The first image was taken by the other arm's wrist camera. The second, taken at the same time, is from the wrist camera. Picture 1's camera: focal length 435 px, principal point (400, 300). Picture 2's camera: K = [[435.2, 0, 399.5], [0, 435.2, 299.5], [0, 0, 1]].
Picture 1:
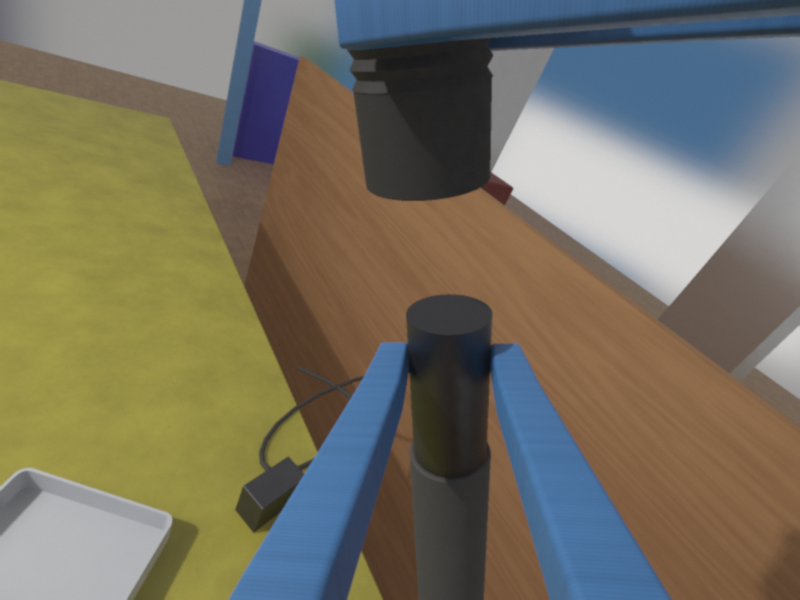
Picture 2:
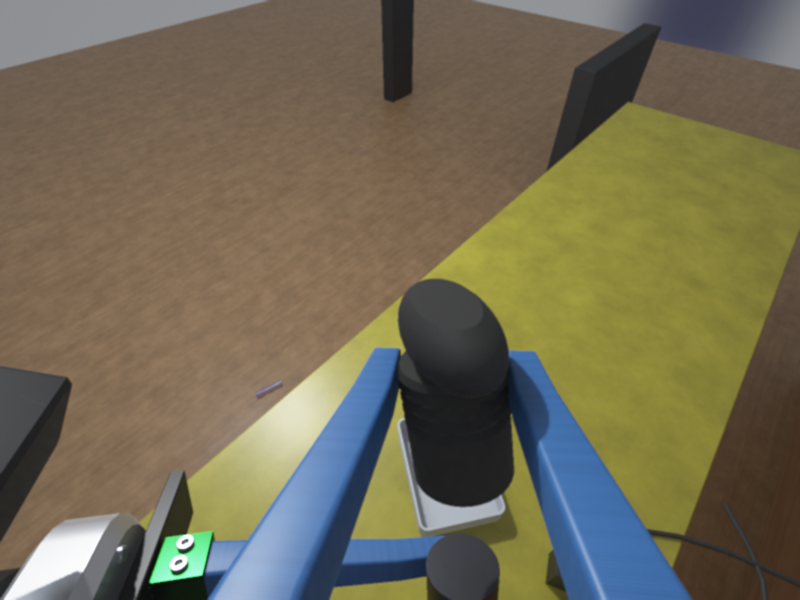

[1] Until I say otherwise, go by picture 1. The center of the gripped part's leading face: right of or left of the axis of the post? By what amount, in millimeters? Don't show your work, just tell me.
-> left, 4.9 mm
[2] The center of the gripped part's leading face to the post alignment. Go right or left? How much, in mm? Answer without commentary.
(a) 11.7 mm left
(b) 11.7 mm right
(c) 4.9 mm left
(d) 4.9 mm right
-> d
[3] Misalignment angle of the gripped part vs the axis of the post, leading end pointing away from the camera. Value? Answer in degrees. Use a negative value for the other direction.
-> 5.8
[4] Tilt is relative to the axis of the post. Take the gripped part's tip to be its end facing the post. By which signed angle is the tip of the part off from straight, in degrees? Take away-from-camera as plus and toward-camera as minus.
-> +5.8°
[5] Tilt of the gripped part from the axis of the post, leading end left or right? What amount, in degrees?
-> right, 1.7 degrees
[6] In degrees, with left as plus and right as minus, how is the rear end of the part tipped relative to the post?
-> +1.7°
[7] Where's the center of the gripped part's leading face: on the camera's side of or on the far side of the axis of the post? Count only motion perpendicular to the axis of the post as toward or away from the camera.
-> far side
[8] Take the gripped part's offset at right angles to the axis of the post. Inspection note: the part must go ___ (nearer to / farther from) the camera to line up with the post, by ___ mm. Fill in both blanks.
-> Nearer to, 1.6 mm
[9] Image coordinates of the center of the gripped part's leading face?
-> (427, 180)
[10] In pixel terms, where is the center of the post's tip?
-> (448, 312)
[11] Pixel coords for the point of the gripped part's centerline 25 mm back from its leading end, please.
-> (420, 64)
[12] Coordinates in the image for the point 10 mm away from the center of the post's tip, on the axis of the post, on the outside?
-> (448, 279)
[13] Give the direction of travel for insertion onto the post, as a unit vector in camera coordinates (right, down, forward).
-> [0.06, 0.90, 0.44]
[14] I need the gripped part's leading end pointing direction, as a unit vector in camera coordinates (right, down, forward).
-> [0.09, 0.85, 0.53]
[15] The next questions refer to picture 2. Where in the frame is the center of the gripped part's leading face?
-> (463, 467)
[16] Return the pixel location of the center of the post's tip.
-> (462, 565)
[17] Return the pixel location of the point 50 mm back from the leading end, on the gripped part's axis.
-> (446, 320)
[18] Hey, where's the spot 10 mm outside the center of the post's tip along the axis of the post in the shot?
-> (463, 543)
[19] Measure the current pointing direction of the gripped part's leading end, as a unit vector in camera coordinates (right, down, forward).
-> [0.15, 0.92, 0.37]
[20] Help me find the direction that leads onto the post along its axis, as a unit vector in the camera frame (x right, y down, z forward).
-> [0.04, 0.93, 0.38]
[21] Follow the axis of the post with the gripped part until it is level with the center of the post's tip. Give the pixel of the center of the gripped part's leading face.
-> (462, 550)
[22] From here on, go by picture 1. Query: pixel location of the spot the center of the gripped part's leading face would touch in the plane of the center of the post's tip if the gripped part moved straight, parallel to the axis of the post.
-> (431, 310)
